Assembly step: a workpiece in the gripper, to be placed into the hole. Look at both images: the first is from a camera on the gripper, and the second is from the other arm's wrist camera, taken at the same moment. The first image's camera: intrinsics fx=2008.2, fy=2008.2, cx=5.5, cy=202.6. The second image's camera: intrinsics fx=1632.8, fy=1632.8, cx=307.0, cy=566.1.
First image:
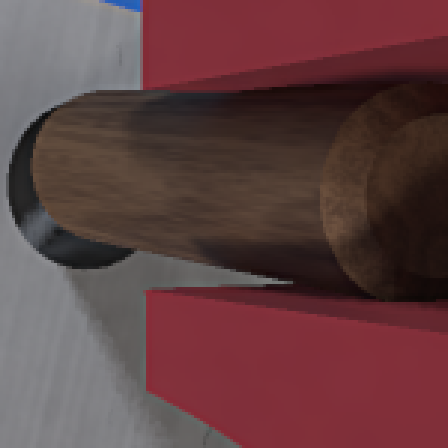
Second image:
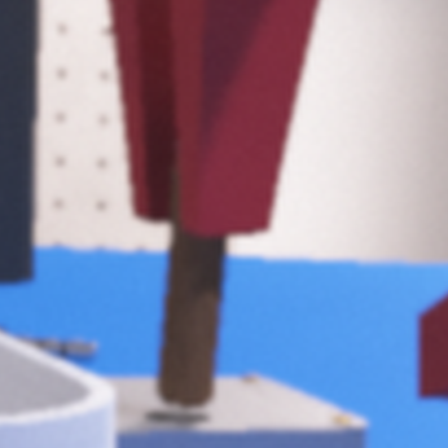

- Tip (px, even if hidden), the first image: (97, 164)
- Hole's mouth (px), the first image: (88, 184)
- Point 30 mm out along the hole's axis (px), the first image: (250, 203)
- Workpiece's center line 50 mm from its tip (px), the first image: (377, 190)
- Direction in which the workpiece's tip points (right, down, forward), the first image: [-0.26, -0.05, 0.96]
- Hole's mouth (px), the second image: (177, 416)
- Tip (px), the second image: (183, 404)
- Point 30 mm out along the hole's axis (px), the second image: (183, 264)
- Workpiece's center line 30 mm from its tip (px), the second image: (197, 252)
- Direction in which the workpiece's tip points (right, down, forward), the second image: [-0.11, 0.97, 0.23]
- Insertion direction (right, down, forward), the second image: [-0.06, 0.96, 0.26]
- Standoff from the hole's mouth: 2.6 mm
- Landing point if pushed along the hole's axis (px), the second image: (183, 417)
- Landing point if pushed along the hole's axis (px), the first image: (85, 163)

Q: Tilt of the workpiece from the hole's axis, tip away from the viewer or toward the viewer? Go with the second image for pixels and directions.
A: Toward

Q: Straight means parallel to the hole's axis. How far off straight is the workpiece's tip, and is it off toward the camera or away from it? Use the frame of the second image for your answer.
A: 2°, toward the camera

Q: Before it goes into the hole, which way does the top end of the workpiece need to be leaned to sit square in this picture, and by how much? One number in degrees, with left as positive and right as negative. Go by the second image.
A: 3°

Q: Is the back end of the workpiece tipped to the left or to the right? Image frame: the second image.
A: right

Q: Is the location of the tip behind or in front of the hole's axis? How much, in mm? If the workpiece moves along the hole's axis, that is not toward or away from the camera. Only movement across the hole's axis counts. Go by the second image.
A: In front, 1.2 mm

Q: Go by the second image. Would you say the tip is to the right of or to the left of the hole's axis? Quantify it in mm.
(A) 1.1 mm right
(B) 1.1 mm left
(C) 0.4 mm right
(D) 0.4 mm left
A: A

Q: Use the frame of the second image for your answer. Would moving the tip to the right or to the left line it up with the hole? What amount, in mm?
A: Left, 1.1 mm
